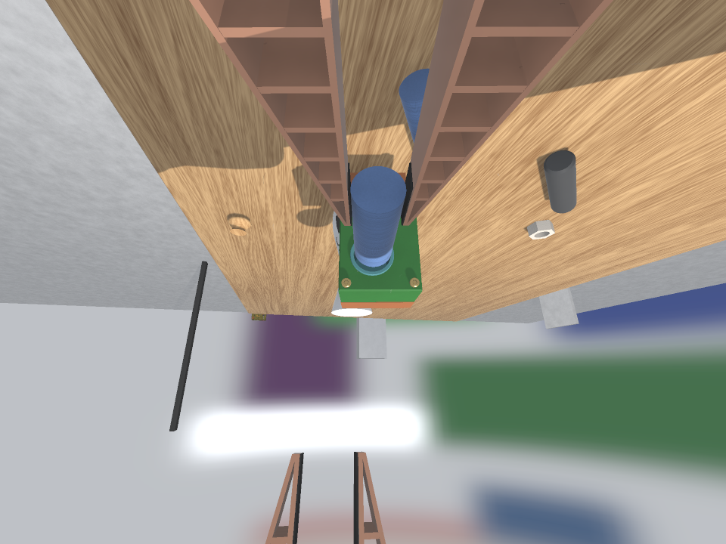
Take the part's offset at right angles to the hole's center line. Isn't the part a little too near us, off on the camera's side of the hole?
Yes

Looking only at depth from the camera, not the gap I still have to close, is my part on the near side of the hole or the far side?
It's on the near side.

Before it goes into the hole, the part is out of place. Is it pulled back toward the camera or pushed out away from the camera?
Pulled back
